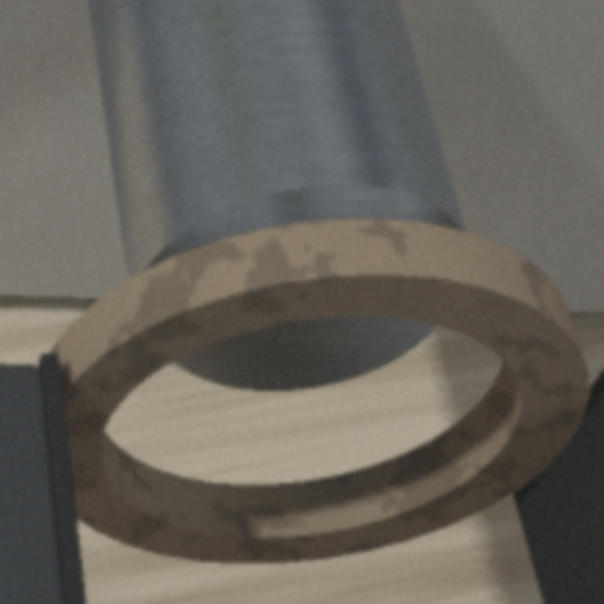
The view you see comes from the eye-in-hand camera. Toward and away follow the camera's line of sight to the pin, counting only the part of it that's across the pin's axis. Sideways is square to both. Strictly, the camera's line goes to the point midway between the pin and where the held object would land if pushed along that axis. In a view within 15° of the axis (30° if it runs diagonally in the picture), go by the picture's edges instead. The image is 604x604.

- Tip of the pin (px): [303, 312]
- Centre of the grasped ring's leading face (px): [294, 381]
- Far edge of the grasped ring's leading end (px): [321, 505]
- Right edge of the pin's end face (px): [452, 283]
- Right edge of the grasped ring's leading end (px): [570, 330]
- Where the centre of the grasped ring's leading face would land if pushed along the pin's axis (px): [293, 379]

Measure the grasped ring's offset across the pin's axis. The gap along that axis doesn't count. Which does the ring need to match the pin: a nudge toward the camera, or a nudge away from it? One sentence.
It needs a nudge toward the camera.

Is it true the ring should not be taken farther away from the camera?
Yes

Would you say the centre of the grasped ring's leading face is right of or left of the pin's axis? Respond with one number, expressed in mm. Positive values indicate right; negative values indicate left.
-1.4

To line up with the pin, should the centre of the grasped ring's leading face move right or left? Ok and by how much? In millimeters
Right, 1.4 mm
